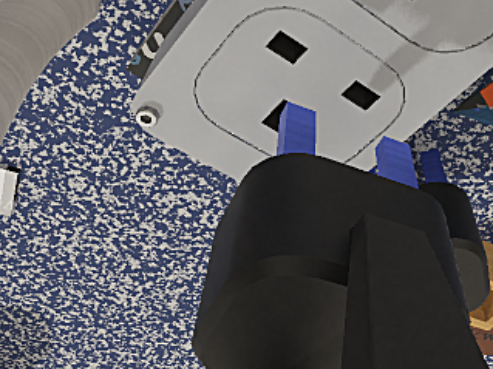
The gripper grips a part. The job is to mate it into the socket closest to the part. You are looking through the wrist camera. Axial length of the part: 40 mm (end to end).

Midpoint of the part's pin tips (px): (327, 158)
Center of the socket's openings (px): (300, 97)
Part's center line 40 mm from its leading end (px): (328, 347)
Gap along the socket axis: 15.0 mm
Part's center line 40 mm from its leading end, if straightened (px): (328, 347)
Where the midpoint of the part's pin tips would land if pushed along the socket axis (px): (326, 113)
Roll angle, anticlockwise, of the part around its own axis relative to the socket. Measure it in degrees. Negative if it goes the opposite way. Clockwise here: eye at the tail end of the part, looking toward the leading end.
13.8
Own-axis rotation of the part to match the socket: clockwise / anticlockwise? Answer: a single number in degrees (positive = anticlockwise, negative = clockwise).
-13.8
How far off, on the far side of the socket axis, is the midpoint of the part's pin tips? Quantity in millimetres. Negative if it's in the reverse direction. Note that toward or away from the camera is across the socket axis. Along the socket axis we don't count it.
4.8
